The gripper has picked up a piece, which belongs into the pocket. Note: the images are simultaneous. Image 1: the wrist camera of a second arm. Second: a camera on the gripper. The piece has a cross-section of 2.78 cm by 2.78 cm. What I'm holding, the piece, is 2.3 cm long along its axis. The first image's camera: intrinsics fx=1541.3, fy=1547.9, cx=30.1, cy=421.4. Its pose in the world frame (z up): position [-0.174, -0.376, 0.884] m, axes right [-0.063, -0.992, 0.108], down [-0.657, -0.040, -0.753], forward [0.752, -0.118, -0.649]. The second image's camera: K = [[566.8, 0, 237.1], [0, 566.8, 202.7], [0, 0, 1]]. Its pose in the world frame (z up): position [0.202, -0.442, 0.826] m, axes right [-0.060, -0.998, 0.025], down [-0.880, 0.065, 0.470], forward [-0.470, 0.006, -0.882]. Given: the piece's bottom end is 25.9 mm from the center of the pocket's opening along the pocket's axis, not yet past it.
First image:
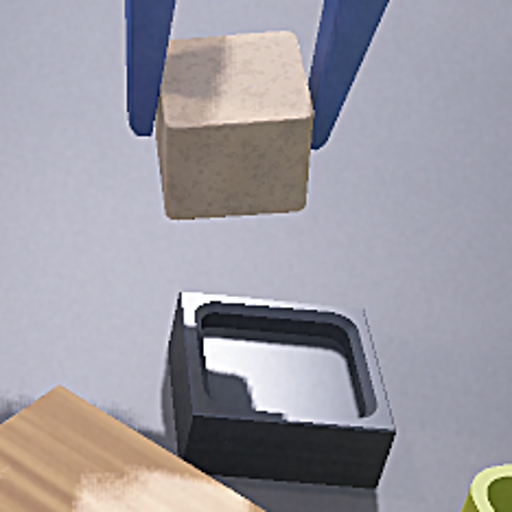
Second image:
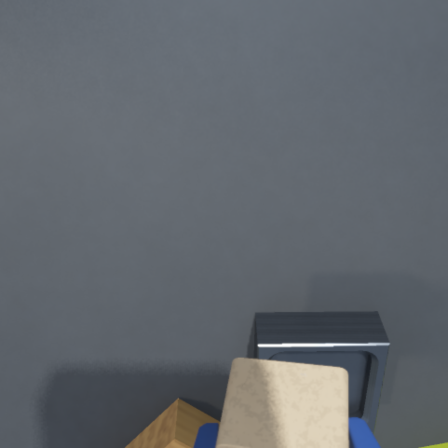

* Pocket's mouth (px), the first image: (283,357)
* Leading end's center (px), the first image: (228,171)
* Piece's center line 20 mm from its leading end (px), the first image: (231,90)
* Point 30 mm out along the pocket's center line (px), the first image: (317,233)
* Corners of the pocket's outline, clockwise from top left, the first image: (200,304), (347,317), (372,415), (213,401)
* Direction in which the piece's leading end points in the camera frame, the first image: [0.07, 0.66, 0.75]
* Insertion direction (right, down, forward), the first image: [-0.11, 0.75, 0.65]
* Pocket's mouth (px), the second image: (319,393)
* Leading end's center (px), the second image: (288,397)
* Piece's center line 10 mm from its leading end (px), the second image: (285,433)
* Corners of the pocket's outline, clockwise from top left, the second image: (271,356), (374,354), (363,427), (267,428)
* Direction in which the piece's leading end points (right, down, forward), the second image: [0.15, -0.58, 0.80]
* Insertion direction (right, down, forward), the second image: [-0.03, -0.47, 0.88]
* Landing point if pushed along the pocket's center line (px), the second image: (279,328)
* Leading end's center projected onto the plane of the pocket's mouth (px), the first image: (205,275)
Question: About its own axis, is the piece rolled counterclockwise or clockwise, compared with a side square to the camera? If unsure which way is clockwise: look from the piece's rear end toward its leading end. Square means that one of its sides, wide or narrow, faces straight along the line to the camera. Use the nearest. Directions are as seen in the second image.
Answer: Counterclockwise
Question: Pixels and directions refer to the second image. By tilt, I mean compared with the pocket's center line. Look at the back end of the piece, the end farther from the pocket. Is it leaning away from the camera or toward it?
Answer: Away
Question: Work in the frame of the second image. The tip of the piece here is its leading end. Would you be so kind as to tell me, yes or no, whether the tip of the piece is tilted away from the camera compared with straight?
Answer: No
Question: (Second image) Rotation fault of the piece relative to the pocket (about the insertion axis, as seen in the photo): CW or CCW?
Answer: CCW
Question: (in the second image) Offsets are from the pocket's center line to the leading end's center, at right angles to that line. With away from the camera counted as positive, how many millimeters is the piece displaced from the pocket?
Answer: -28.2 mm
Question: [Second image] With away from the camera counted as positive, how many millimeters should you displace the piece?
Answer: 28.2 mm
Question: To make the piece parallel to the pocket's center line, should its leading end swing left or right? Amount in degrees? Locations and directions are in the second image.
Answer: Left, 11.4°
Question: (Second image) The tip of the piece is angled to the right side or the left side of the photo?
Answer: It is angled to the right side.
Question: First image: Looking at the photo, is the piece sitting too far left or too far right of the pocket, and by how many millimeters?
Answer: Too far left, 19.6 mm
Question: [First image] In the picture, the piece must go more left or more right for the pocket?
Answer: More right
